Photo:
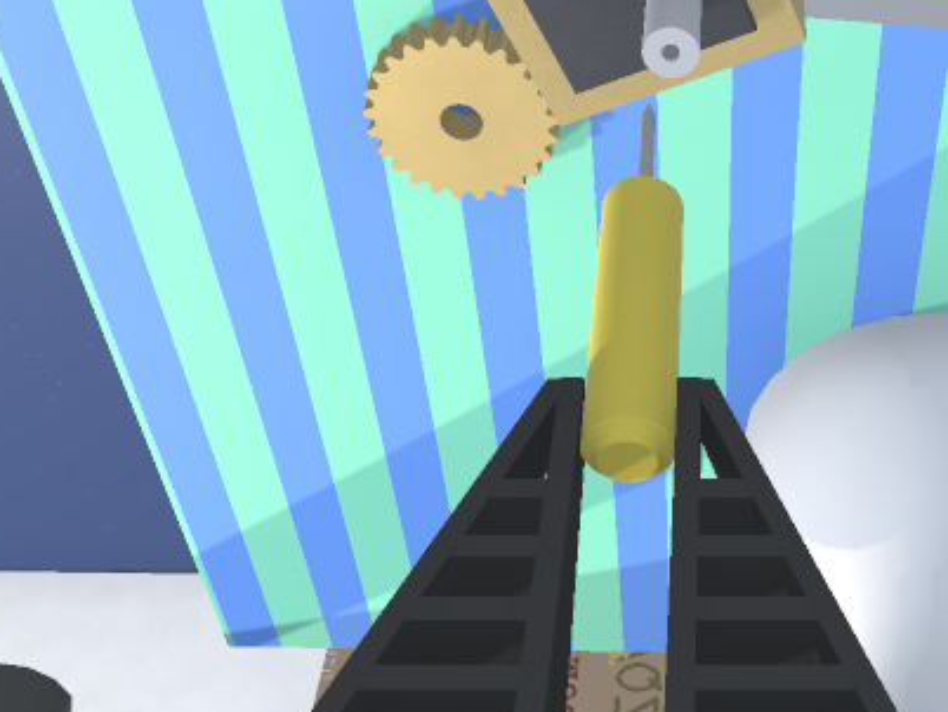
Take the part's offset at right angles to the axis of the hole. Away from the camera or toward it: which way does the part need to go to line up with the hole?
toward
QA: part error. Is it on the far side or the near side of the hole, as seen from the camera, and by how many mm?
Far side, 1.7 mm
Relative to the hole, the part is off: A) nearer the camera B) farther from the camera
B
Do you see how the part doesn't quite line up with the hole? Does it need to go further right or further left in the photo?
It needs to go further right.
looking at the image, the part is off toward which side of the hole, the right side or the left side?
the left side
